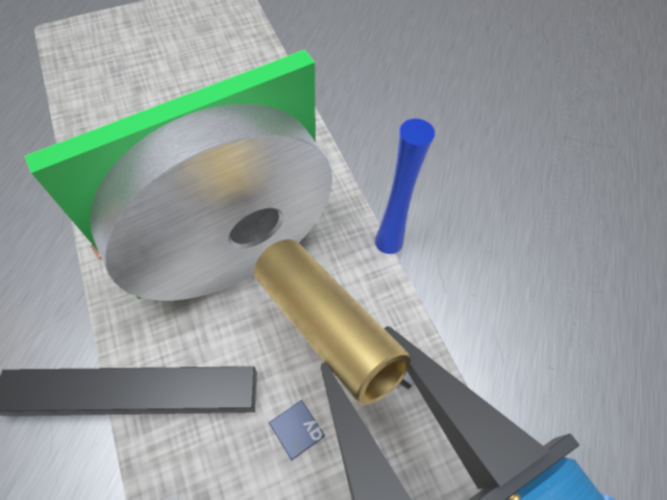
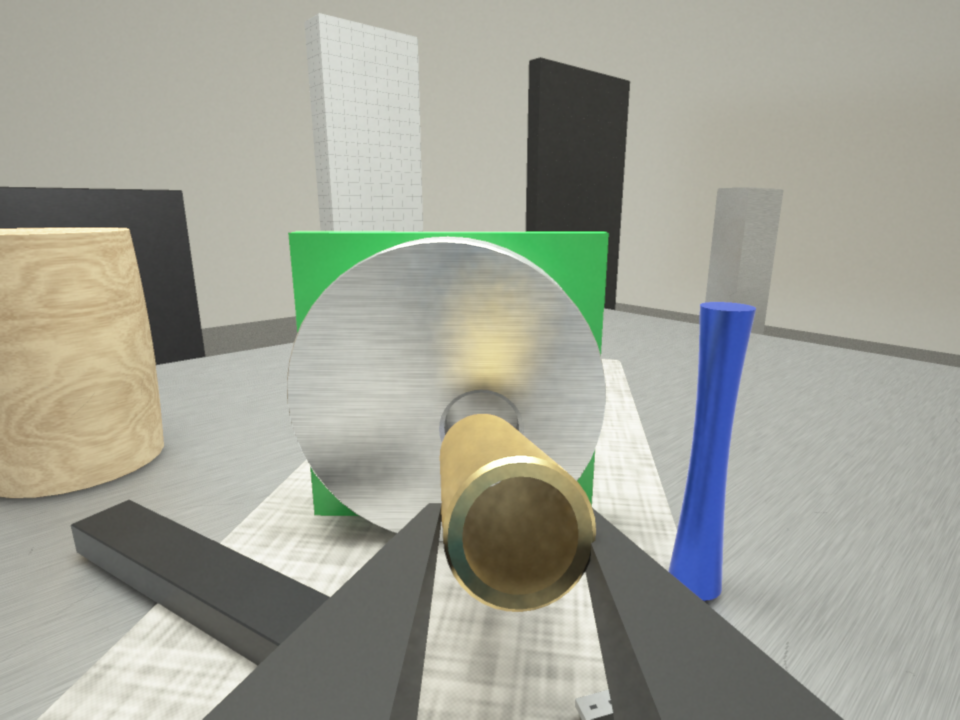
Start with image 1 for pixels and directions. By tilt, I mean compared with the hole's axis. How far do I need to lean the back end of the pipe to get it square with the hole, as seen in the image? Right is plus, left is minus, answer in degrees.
-9°
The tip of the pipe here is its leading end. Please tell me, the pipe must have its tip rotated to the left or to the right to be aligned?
To the right.
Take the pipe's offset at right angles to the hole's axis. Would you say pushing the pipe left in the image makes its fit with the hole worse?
No
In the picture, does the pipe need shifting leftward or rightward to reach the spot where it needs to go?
It needs shifting leftward.
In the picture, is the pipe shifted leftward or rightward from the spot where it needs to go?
It's shifted rightward.
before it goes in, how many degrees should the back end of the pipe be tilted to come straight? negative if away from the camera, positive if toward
-15°
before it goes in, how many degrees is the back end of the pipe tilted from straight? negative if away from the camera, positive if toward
+15°
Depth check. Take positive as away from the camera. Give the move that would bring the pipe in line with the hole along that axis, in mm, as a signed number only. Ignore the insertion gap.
+0.9
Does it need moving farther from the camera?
Yes.
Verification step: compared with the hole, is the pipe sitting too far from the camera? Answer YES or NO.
NO
